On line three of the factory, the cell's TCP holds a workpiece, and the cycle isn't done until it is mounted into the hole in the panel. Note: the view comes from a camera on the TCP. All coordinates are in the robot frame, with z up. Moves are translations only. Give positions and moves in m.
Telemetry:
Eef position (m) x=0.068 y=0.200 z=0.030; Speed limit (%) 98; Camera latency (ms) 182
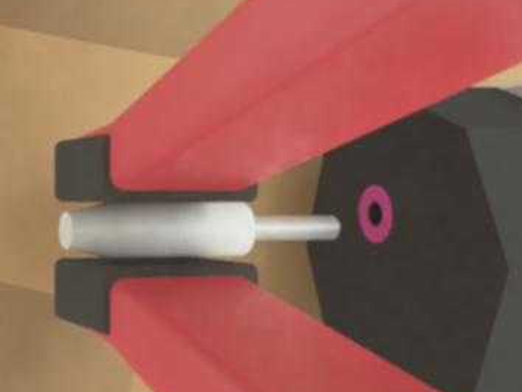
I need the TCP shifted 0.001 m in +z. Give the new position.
x=0.068 y=0.200 z=0.031
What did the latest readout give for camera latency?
182 ms
